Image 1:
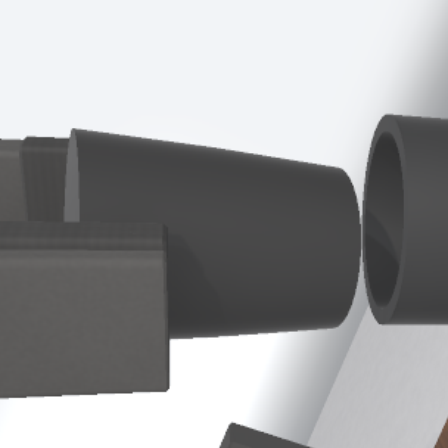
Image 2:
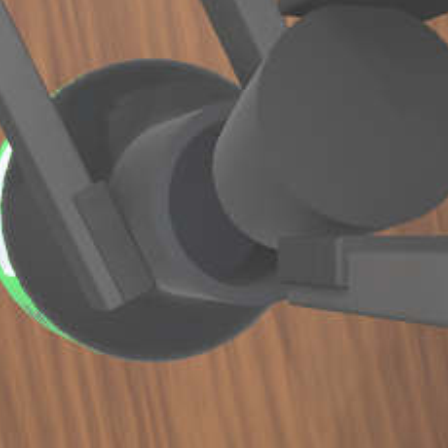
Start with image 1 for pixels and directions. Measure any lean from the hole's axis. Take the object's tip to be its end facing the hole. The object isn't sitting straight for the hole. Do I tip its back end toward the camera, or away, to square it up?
Away
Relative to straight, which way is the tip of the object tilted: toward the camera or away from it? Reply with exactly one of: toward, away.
away
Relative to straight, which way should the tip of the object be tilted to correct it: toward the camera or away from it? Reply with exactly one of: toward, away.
toward
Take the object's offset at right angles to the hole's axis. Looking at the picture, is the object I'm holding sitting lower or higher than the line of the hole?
lower
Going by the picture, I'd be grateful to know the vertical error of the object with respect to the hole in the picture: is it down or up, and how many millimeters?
Down, 5 mm
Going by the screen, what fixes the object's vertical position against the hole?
Bring it higher
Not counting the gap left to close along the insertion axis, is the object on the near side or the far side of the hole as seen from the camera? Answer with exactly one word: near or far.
near
